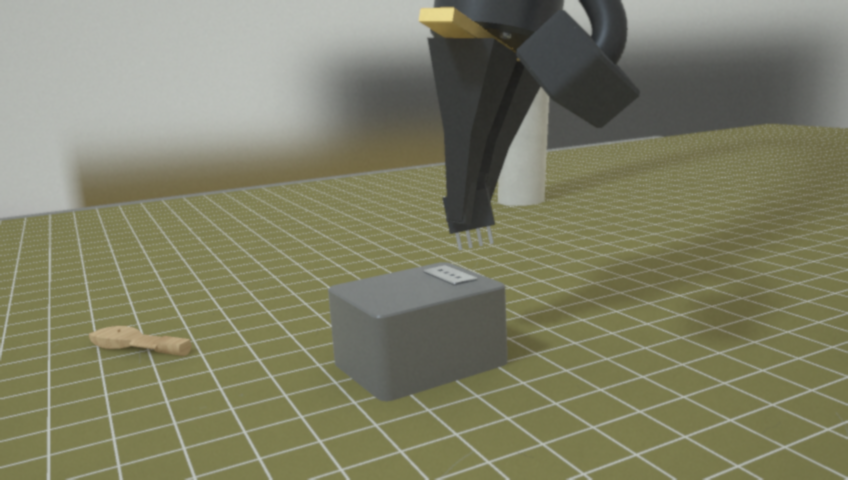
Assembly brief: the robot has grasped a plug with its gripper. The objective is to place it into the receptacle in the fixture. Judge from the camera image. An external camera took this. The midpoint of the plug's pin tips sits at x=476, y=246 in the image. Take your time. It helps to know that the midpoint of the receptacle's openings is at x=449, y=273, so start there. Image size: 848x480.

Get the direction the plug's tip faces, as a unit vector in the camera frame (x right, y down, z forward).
[0.21, 0.98, 0.01]

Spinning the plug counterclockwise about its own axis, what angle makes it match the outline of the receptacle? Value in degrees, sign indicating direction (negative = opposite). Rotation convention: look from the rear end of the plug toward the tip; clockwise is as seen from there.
-47.3

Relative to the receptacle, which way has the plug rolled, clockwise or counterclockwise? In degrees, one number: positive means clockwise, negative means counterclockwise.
-47.3

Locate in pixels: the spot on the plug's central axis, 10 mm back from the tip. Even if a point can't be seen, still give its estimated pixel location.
x=471, y=226

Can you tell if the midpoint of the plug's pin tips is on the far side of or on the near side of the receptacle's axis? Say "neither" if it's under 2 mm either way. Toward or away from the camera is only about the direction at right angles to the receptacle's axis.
Far side

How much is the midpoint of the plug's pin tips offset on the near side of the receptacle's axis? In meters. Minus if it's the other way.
-0.0069

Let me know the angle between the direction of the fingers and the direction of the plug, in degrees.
20.4°

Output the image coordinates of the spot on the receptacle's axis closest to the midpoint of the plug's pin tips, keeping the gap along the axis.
x=448, y=251

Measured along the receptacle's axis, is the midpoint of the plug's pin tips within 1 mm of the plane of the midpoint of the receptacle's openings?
No

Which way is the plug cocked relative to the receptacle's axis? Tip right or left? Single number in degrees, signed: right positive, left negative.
9.4

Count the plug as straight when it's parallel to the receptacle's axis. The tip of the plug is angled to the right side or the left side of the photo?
It is angled to the right side.

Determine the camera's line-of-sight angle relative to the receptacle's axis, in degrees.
73.4°

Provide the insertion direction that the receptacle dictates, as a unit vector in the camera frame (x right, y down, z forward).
[0.05, 0.97, 0.24]

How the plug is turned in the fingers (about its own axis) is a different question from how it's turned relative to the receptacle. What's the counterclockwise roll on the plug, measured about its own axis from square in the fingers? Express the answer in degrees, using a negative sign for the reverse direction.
14.6

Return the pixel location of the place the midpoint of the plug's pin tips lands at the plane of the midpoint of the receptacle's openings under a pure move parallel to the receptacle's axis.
x=477, y=268

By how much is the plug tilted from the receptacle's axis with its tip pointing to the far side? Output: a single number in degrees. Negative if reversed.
-12.6

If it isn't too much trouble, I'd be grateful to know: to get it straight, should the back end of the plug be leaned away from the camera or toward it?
Toward
